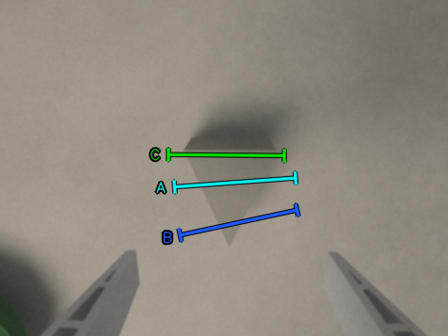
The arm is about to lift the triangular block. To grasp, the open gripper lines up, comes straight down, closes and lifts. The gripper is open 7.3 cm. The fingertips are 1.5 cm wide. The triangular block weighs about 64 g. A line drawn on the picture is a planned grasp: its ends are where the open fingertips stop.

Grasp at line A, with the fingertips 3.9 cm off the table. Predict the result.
It's held firmly, and lifts cleanly.
